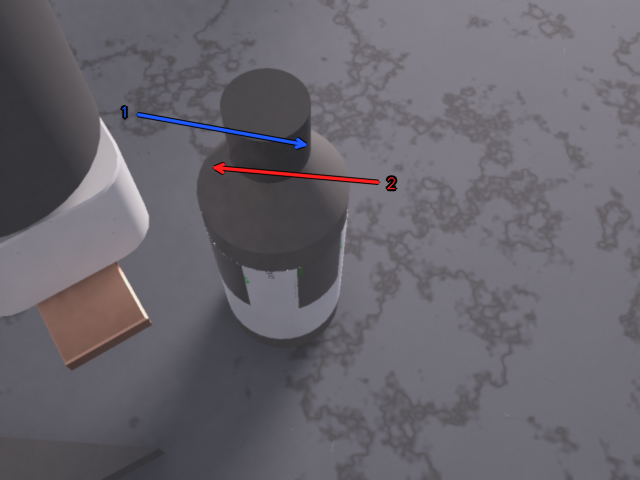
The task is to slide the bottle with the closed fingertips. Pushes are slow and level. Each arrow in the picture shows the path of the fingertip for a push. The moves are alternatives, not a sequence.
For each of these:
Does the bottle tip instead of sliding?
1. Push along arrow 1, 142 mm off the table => Yes.
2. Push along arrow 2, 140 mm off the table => Yes.
